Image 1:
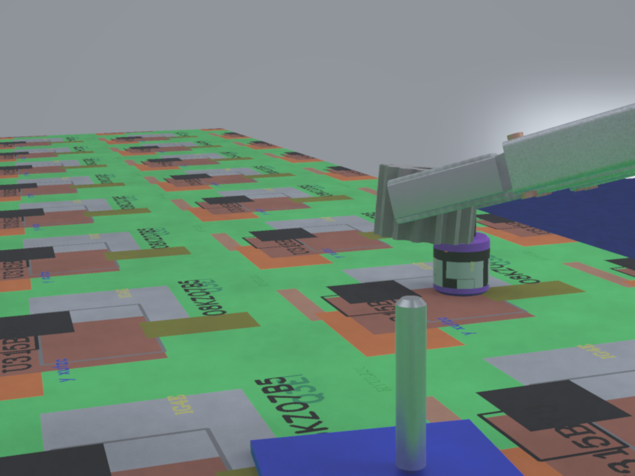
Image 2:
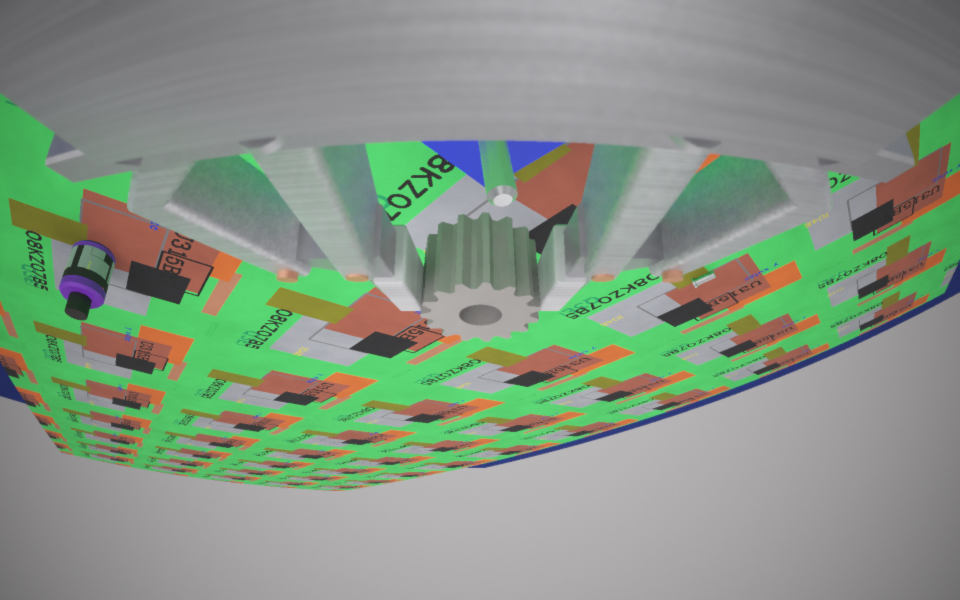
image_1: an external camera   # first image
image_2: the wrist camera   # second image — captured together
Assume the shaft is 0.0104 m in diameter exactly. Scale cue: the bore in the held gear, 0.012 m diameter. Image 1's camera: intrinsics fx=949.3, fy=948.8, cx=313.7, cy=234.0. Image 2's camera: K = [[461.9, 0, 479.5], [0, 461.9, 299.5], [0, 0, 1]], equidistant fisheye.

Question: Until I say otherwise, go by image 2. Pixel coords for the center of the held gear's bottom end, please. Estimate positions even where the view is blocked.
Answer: [480, 248]
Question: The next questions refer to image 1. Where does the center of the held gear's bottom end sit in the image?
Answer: [423, 237]
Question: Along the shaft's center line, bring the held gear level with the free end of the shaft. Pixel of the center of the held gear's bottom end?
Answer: [422, 291]
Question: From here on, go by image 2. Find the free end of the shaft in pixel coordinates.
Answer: [502, 200]
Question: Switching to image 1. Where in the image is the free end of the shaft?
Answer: [411, 297]
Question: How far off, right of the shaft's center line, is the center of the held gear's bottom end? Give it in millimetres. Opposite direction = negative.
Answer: 4.0
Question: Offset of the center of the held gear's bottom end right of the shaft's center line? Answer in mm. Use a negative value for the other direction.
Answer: 4.0
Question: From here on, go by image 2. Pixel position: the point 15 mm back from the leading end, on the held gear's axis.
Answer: [480, 290]
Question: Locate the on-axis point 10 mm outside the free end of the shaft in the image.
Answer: [506, 224]
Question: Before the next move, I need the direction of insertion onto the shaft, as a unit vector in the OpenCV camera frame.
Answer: [-0.10, -0.88, 0.46]
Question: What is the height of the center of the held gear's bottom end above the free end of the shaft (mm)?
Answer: 18.9
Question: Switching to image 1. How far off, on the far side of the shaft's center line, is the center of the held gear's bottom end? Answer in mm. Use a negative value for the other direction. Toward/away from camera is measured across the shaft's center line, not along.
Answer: 8.5
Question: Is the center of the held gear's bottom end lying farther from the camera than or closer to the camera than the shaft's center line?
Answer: farther
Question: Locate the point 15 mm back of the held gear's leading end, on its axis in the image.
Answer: [427, 193]
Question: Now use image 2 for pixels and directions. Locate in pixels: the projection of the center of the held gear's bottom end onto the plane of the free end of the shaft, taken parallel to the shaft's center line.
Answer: [474, 201]
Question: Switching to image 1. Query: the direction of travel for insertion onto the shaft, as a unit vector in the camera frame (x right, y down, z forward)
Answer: [0.02, 0.98, 0.19]
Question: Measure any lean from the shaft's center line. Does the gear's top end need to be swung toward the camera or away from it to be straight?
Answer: The top end needs to be swung toward the camera.
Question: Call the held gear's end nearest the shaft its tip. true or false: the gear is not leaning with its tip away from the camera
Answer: true
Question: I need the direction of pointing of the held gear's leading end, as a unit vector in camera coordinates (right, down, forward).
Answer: [-0.08, 0.99, 0.12]
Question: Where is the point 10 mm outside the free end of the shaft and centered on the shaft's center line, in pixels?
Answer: [411, 268]
